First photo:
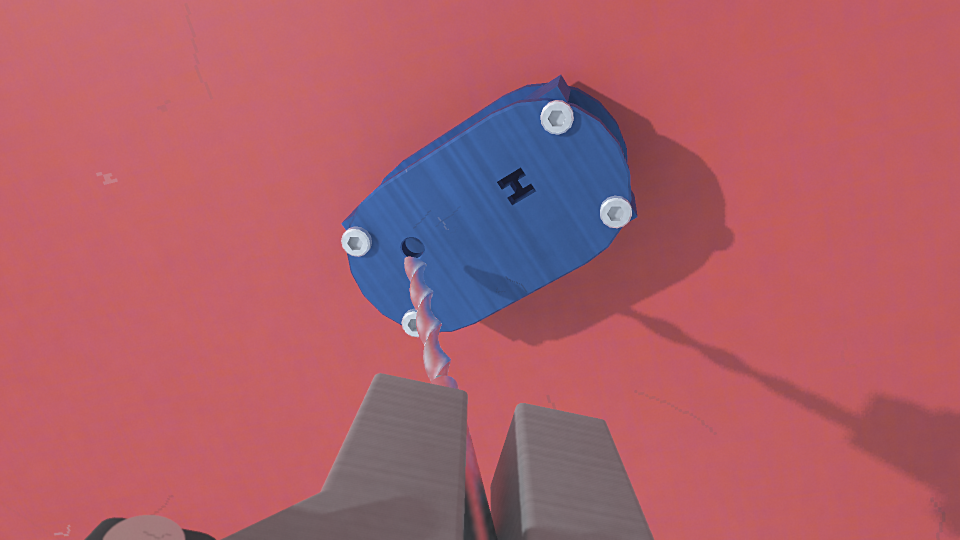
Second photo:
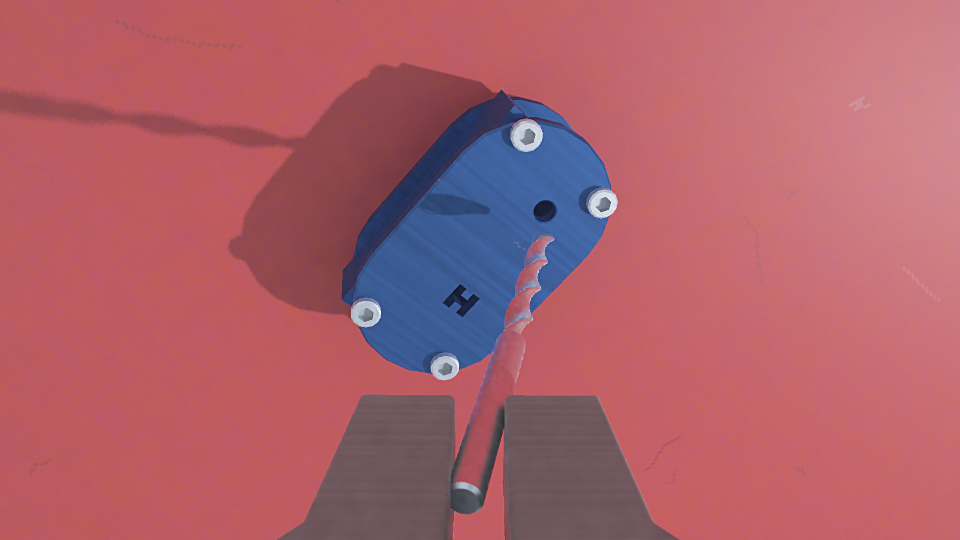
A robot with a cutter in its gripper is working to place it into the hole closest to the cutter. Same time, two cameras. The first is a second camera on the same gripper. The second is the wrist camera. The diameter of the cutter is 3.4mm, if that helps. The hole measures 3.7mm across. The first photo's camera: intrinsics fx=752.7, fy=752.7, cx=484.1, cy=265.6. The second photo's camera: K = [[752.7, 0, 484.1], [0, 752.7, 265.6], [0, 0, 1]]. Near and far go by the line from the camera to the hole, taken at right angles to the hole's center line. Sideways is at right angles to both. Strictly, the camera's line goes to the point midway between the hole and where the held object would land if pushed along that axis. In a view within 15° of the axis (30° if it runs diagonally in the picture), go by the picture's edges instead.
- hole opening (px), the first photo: [412, 248]
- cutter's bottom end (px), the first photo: [414, 262]
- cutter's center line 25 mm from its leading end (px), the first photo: [435, 351]
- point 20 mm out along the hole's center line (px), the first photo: [380, 300]
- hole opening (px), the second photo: [544, 211]
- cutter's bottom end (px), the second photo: [543, 236]
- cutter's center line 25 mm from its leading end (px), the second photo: [520, 312]
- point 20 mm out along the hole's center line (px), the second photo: [577, 263]
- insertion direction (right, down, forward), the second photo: [-0.15, -0.42, 0.90]
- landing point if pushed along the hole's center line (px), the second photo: [533, 219]
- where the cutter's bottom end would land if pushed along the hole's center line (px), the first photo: [424, 245]
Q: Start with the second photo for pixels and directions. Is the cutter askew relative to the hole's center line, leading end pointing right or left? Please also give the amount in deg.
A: 16° right
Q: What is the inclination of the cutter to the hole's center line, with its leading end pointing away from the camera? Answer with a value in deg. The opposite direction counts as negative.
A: 10
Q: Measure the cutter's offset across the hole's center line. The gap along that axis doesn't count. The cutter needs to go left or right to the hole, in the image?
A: Right
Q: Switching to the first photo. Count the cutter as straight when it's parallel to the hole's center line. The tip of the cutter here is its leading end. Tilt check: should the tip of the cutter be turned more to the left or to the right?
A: right
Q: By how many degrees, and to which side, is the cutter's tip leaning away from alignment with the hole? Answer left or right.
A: 18 degrees, left
